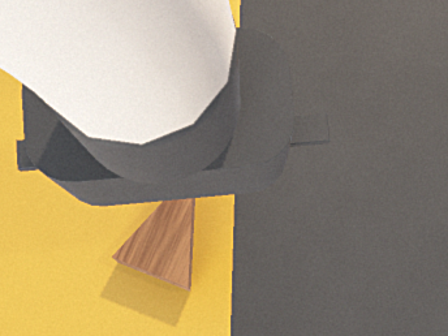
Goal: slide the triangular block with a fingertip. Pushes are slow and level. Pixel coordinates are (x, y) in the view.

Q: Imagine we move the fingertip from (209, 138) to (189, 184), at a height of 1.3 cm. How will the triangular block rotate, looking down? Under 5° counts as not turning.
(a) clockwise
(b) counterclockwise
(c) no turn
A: c
